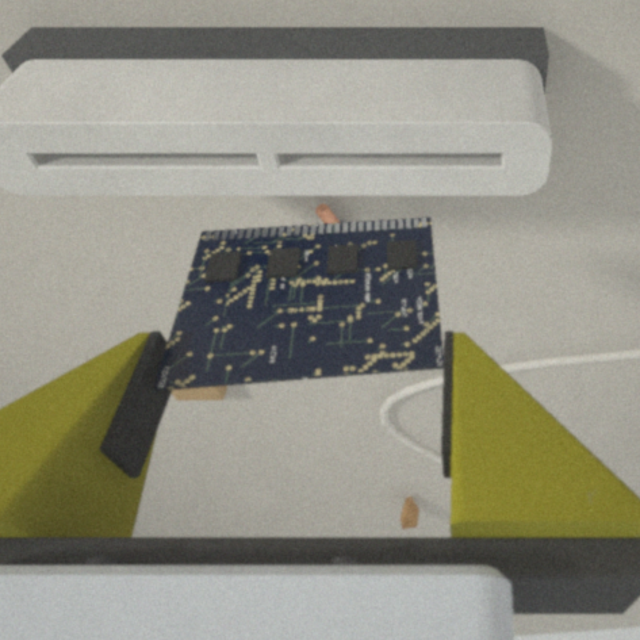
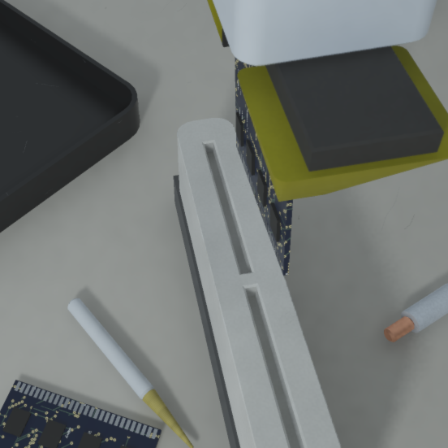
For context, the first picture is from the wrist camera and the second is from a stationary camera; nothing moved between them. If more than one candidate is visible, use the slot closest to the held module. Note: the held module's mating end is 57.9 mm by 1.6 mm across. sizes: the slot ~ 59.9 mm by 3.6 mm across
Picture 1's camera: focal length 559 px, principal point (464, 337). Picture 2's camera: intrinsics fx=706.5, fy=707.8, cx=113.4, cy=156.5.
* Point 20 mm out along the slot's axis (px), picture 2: (227, 164)
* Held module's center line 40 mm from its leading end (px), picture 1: (305, 348)

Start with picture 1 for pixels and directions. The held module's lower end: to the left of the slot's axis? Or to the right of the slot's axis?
Left

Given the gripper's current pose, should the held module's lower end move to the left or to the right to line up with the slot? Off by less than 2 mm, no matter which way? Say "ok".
Right

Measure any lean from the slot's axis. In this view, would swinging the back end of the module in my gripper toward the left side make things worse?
No

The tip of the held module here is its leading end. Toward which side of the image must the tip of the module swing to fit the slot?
Right
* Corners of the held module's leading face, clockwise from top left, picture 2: (236, 148), (241, 147), (287, 272), (282, 273)
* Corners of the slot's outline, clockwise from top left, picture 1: (276, 155), (502, 155), (501, 167), (280, 167)
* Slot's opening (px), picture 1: (390, 161)
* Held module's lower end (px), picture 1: (318, 225)
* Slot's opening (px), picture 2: (226, 201)
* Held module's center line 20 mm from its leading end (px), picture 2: (260, 158)
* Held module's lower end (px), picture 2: (259, 204)
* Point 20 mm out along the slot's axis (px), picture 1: (383, 209)
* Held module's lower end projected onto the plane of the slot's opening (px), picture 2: (257, 238)

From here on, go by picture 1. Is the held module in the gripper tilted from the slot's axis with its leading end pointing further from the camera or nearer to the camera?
Further

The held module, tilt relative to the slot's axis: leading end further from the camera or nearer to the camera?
Further
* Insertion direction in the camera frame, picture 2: [0.10, 0.67, 0.73]
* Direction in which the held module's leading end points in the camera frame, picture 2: [0.13, 0.74, 0.66]

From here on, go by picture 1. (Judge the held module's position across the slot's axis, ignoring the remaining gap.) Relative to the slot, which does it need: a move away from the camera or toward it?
toward

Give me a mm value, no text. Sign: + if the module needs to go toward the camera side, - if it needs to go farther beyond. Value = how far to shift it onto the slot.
12
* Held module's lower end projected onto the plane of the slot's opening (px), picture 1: (328, 181)
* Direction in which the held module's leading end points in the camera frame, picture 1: [-0.10, -0.77, 0.63]
